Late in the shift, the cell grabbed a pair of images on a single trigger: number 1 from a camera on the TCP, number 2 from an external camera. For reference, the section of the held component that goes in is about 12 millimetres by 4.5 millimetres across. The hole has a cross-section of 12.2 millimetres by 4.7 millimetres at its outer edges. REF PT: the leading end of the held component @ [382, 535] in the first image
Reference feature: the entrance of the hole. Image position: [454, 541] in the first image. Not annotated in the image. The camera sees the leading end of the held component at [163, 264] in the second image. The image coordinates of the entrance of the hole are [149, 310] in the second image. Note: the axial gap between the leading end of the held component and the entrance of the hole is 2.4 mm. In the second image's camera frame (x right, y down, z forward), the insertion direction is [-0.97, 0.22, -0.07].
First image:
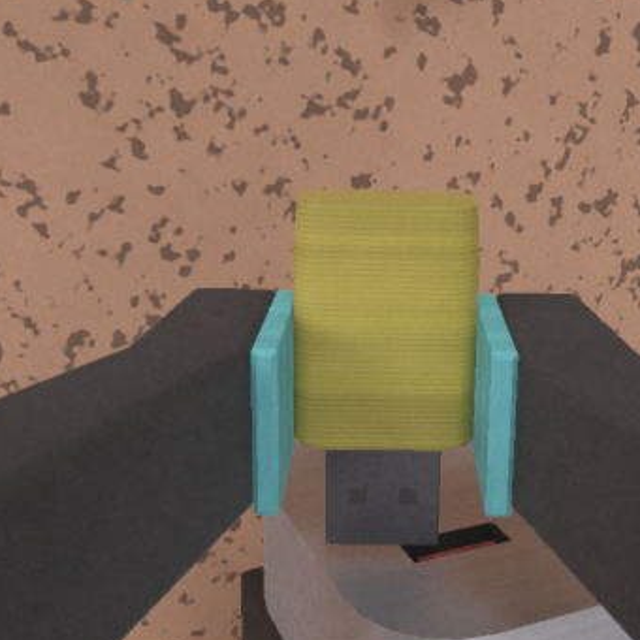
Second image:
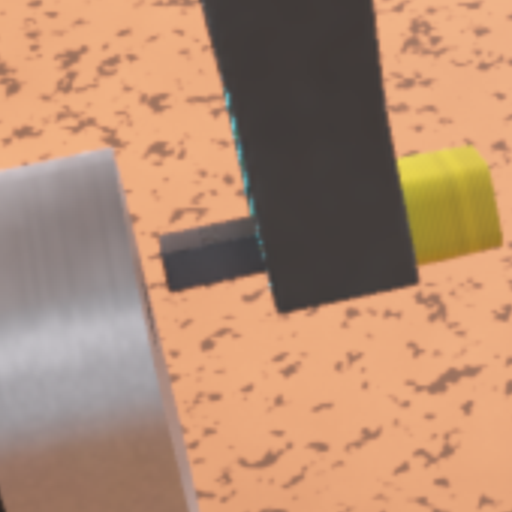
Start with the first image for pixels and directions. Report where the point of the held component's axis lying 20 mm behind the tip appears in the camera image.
[385, 359]

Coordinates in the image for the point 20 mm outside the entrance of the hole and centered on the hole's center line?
[460, 373]

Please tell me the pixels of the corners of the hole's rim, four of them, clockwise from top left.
[396, 542], [492, 521], [512, 540], [414, 563]

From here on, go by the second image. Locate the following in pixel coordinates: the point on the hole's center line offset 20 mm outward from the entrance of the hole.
[328, 271]

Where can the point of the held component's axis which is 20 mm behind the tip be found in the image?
[338, 226]

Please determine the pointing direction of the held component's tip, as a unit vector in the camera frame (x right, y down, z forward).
[-0.97, 0.22, -0.07]

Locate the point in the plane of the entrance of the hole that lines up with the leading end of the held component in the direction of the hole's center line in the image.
[141, 268]

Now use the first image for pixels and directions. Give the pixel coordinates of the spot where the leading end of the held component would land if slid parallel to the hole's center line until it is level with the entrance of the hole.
[381, 555]

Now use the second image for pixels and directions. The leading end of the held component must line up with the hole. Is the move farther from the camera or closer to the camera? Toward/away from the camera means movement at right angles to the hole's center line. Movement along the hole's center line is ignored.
closer

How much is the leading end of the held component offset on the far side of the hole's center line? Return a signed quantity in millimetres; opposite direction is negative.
7

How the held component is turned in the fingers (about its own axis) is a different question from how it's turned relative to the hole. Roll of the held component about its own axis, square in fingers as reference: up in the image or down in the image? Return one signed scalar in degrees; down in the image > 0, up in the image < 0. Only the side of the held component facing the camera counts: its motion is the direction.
0

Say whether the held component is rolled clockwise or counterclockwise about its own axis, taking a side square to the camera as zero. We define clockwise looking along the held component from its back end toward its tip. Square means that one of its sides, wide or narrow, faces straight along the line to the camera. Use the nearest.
counterclockwise

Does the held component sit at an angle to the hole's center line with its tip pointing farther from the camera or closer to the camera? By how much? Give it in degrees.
0 degrees

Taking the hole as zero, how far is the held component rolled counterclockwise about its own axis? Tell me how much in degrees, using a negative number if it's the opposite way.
-24

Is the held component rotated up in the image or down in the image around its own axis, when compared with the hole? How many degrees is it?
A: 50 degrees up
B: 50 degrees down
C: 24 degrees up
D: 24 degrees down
C

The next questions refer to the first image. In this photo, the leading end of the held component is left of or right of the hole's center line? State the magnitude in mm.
8 mm left

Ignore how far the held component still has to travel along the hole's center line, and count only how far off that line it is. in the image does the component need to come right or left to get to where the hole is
right

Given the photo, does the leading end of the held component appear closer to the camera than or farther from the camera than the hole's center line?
closer

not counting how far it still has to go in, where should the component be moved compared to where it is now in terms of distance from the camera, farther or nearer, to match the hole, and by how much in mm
farther, 3 mm
